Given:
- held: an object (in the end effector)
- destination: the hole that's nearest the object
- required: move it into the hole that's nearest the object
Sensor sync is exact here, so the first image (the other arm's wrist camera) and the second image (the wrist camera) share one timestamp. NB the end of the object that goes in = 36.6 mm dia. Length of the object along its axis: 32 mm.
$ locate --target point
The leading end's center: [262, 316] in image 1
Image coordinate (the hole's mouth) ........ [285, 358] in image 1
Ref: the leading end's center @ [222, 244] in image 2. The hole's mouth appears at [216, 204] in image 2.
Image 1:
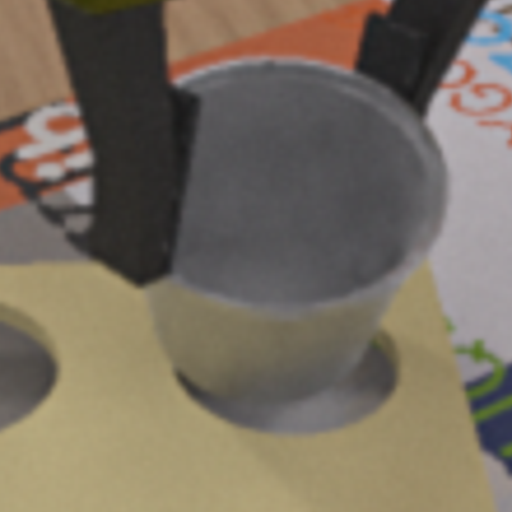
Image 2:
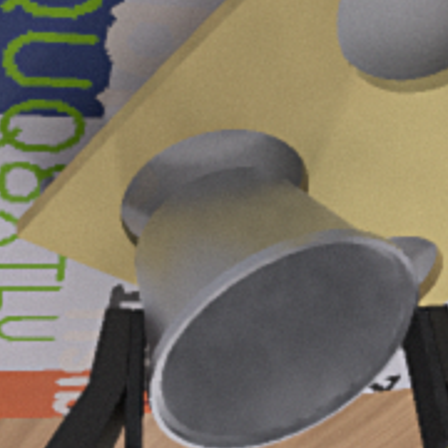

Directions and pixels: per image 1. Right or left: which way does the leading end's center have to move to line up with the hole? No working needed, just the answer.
Right
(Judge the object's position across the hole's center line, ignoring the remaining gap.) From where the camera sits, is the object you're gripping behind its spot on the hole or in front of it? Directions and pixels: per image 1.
Behind
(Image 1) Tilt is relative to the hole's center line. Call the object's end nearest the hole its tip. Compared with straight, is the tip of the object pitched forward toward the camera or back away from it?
The tip is pitched back away from the camera.
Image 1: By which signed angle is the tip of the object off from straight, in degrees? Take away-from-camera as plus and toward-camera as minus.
+13°
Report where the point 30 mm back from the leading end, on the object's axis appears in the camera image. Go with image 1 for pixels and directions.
[276, 187]
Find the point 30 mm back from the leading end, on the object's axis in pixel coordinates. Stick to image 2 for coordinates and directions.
[288, 349]
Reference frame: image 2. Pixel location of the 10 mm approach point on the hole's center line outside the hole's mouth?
[228, 241]
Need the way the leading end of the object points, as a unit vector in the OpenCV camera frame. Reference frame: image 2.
[-0.35, -0.55, 0.76]
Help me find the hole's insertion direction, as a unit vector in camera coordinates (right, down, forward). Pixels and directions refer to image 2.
[-0.19, -0.69, 0.69]
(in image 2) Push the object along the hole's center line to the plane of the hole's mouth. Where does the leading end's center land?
[215, 224]
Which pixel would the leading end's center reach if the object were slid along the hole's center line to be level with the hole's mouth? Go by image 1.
[259, 343]
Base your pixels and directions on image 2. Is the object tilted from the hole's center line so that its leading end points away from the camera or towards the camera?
Away
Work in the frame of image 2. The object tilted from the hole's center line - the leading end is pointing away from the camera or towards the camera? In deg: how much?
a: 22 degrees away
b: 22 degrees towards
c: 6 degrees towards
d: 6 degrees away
d
